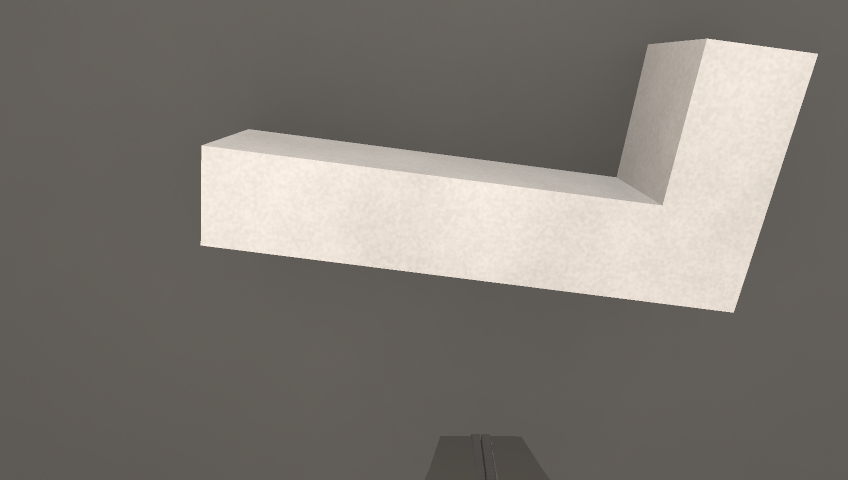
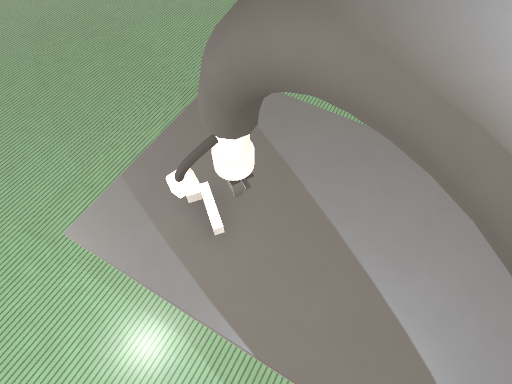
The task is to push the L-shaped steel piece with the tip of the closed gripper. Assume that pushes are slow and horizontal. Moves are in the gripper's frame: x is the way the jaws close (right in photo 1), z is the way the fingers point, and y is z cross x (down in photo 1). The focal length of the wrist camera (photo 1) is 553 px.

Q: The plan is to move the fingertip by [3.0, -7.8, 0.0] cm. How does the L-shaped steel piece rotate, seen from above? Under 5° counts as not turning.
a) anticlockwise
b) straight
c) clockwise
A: a
